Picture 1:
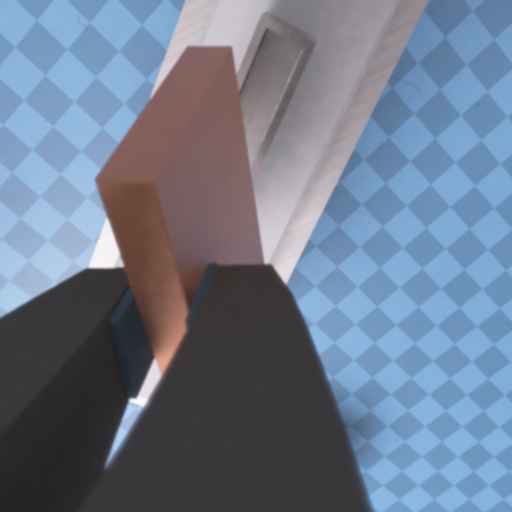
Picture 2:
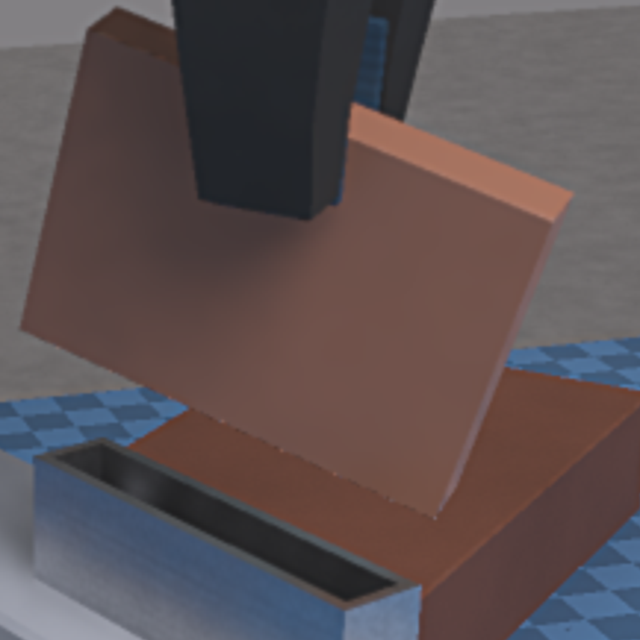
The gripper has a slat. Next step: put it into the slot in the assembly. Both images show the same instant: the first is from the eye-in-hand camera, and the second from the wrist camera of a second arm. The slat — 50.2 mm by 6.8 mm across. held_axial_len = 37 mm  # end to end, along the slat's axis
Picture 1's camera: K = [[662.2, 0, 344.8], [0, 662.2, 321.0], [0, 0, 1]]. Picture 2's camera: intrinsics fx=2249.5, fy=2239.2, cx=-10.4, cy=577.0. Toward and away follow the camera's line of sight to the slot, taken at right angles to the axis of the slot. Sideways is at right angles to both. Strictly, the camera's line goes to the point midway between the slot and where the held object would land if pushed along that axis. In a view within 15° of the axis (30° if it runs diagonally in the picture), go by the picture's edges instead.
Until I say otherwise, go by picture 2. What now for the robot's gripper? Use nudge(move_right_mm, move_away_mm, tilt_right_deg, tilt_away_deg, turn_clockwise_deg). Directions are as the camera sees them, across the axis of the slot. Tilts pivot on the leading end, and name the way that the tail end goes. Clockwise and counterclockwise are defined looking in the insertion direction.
nudge(-1.9, -1.5, -13, 15, 28)
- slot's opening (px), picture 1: [230, 166]
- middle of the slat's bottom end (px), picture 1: [235, 189]
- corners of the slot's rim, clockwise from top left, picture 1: [266, 27], [304, 47], [199, 284], [165, 270]
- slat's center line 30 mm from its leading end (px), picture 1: [187, 305]
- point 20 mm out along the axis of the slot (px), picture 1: [216, 195]
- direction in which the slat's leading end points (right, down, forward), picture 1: [0.11, -0.69, 0.71]
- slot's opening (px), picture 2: [213, 516]
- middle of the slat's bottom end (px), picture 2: [233, 408]
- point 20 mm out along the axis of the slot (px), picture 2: [217, 344]
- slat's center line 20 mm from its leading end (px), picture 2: [280, 255]
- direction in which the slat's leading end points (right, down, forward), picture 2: [-0.17, 0.74, 0.64]
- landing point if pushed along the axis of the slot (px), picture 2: [230, 511]
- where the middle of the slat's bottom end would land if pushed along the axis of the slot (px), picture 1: [241, 172]
